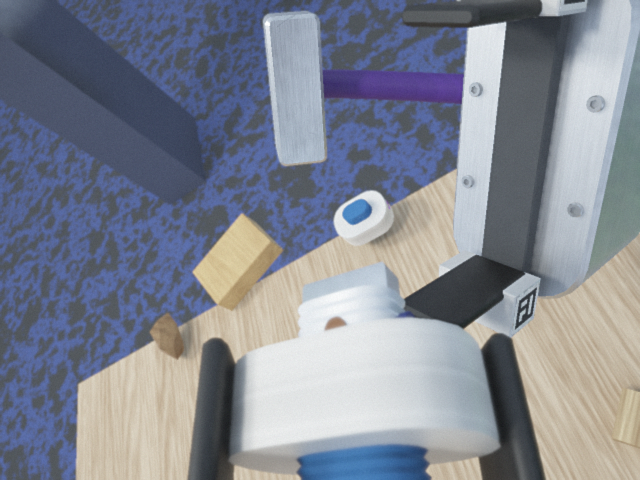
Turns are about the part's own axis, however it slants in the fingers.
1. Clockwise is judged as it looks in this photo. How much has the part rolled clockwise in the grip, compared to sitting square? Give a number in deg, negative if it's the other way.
-31
